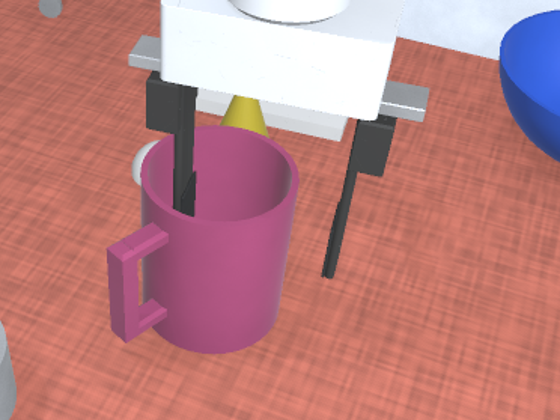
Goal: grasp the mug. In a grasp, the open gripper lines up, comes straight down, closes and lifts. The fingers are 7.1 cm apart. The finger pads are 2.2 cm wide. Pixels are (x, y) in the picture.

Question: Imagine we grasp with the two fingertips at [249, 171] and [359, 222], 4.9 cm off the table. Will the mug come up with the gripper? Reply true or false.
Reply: false
